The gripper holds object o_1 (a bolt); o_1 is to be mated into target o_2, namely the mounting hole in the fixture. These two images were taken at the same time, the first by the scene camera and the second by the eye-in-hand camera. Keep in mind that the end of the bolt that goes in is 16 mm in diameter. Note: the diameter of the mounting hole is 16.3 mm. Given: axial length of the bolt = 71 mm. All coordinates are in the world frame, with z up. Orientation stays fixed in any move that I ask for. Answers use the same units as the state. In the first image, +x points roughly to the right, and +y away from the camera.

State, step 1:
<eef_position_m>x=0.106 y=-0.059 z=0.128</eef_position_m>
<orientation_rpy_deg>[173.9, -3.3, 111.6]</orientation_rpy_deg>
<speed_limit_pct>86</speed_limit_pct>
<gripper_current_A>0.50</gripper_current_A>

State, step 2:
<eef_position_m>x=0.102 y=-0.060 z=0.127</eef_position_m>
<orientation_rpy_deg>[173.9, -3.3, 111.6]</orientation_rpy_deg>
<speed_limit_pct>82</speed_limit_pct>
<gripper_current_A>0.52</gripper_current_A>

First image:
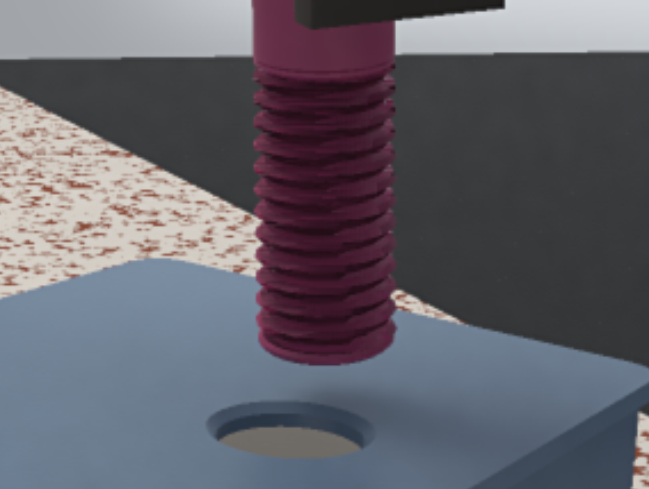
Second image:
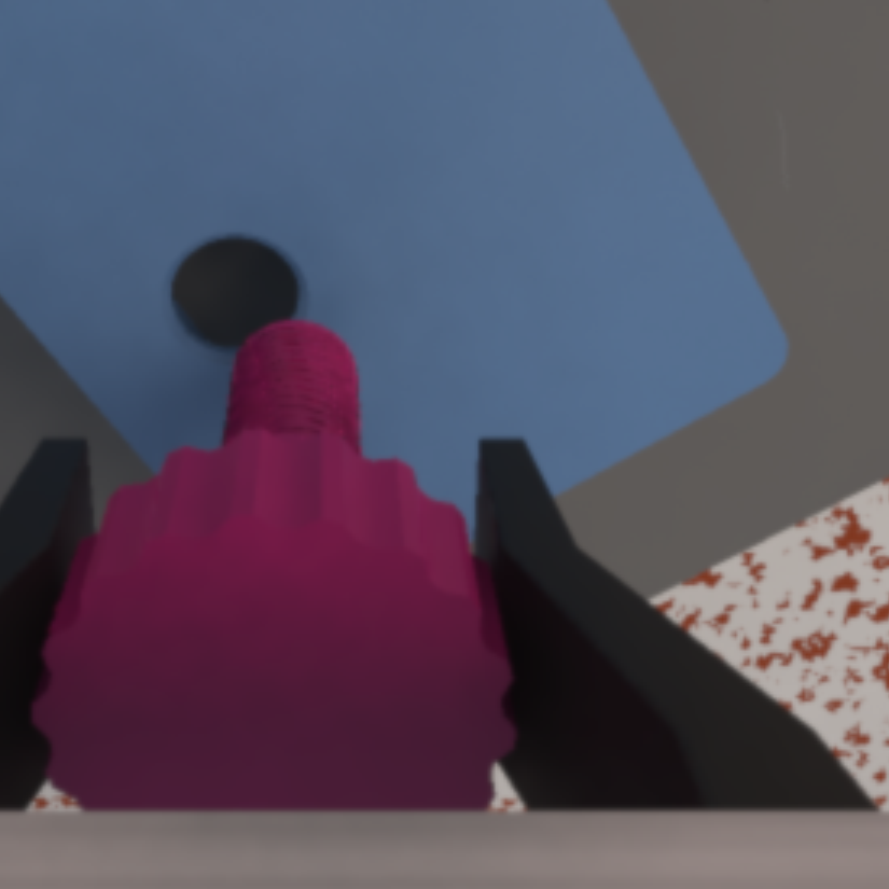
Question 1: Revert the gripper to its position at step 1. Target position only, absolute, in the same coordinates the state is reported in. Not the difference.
x=0.106 y=-0.059 z=0.128

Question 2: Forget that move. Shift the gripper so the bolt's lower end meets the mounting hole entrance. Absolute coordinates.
x=0.098 y=-0.069 z=0.120

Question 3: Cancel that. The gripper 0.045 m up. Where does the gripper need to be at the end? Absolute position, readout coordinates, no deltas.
x=0.102 y=-0.060 z=0.172
